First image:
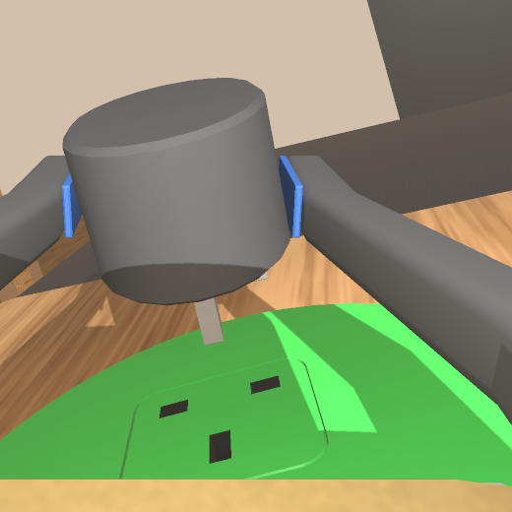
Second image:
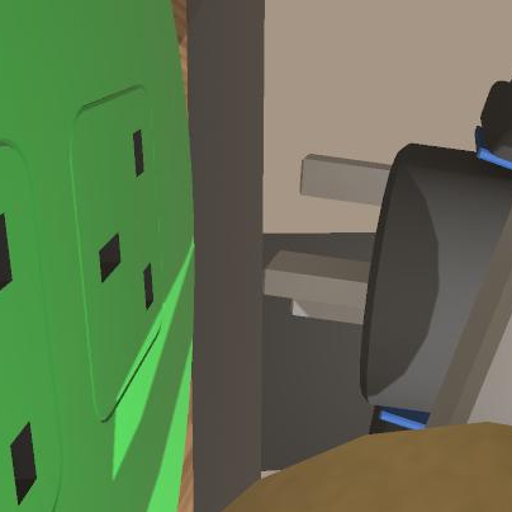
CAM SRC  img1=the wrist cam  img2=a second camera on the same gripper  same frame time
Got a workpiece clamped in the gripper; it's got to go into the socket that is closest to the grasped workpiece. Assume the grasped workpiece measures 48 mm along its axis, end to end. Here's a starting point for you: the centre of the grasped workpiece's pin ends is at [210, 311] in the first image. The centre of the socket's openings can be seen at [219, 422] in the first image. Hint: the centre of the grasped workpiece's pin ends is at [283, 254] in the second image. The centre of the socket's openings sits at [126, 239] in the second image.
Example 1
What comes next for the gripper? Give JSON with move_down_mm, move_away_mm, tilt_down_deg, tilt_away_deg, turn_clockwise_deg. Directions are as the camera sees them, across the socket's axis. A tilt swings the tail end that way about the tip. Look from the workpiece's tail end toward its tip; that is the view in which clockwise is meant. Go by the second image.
{"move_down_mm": -2.4, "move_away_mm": -7.6, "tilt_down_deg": -8, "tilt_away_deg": 8, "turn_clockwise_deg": 2}
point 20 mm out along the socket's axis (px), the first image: [191, 338]
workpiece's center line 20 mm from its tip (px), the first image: [191, 231]
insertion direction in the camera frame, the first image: [0.30, 0.95, 0.11]
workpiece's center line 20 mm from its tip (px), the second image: [406, 271]
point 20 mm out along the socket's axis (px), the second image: [266, 238]
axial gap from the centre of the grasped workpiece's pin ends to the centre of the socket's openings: 22 mm
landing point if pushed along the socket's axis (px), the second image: [140, 255]
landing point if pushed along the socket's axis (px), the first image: [239, 399]
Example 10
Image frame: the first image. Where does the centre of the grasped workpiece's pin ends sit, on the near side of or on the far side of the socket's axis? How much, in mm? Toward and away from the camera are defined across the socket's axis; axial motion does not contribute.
6 mm to the far side
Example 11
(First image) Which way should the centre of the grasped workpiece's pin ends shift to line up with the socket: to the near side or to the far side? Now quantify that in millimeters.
6 mm to the near side
